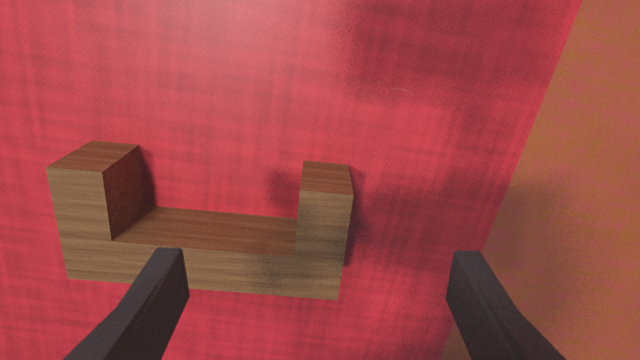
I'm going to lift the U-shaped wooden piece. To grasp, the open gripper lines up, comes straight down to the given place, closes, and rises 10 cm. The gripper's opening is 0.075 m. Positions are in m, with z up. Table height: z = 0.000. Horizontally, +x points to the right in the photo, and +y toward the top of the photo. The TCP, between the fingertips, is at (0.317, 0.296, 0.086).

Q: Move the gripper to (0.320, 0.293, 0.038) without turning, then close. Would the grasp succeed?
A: No
